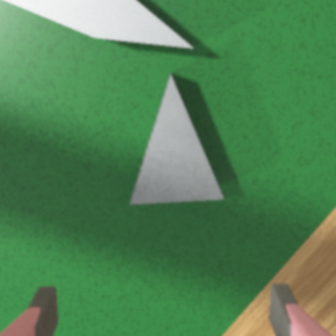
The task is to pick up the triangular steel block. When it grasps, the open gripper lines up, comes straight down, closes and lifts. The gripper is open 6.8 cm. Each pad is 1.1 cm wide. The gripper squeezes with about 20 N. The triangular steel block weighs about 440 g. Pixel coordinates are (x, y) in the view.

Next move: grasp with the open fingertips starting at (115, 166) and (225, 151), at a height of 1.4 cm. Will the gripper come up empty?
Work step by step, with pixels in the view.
Way in: clear.
The fingers overlap it by 1.2 cm from their tips.
Width at the pads: 4.2 cm
Once gripped, the pads press on it about 20° from head-on.
Weight: about 440 g
Center of mass: (174, 156), 0.1 cm horizontally from the middle of where it's gripped
The pads can hold that.
Answer: No
